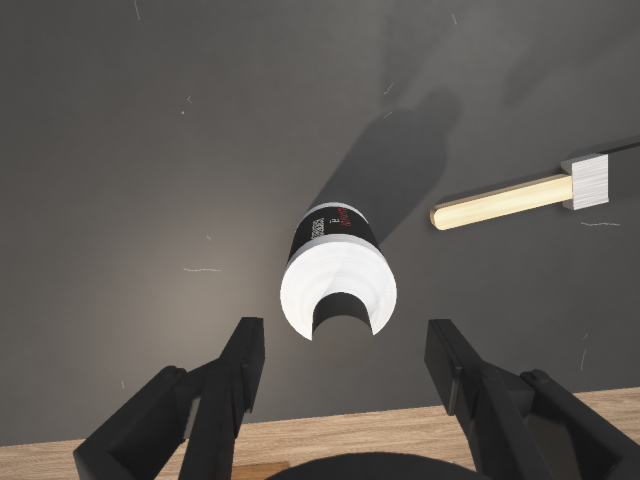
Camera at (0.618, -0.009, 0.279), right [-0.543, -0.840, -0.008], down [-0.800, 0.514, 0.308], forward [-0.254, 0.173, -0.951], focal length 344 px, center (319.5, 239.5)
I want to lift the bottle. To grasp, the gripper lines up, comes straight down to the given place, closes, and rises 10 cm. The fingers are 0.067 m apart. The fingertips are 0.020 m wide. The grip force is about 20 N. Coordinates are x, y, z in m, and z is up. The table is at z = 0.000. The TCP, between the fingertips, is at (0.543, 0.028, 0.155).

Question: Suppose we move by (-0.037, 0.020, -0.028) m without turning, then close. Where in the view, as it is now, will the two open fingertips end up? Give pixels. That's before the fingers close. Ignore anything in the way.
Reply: (283, 375) and (409, 377)

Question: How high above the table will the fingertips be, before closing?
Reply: 0.127 m

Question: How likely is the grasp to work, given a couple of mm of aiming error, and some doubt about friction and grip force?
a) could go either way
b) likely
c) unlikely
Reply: c

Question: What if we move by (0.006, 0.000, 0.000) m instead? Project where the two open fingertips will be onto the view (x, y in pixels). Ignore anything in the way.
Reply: (255, 327) and (418, 328)

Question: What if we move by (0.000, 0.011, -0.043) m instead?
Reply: (260, 302) and (384, 303)

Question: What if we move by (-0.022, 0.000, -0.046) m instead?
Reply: (300, 320) and (421, 321)

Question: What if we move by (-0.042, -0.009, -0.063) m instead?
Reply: (332, 321) and (441, 322)
